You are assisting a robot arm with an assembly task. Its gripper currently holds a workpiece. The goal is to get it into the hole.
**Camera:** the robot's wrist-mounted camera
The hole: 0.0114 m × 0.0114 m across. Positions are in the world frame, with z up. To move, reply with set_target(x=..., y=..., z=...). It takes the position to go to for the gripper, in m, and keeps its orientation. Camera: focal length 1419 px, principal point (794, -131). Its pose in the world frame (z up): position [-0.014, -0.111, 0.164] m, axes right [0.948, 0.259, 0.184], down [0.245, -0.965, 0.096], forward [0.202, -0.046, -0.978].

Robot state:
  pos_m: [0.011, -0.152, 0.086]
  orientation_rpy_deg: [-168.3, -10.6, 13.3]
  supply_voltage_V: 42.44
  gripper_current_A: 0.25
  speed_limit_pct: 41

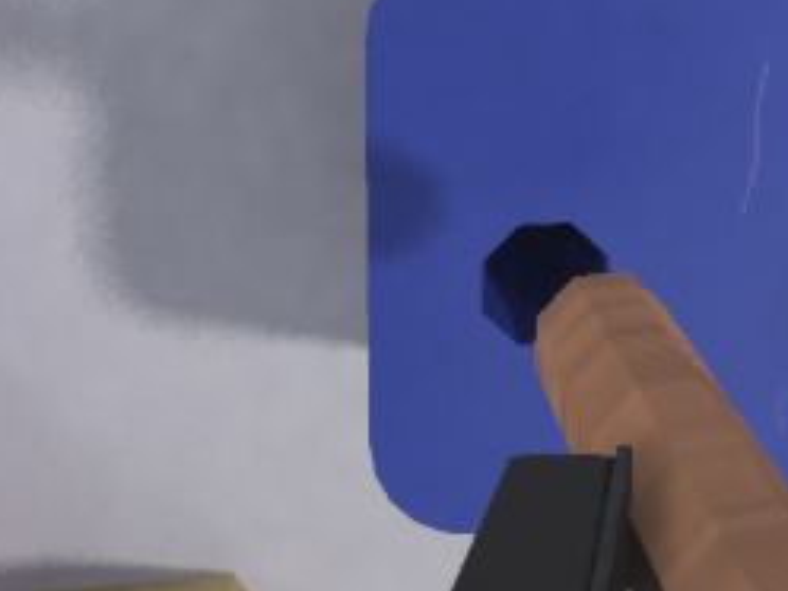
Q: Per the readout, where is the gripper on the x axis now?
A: 0.011
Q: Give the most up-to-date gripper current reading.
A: 0.25 A
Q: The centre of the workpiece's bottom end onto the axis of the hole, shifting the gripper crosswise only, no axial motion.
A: set_target(x=0.008, y=-0.157, z=0.086)
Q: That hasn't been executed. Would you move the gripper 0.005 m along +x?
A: set_target(x=0.016, y=-0.152, z=0.086)
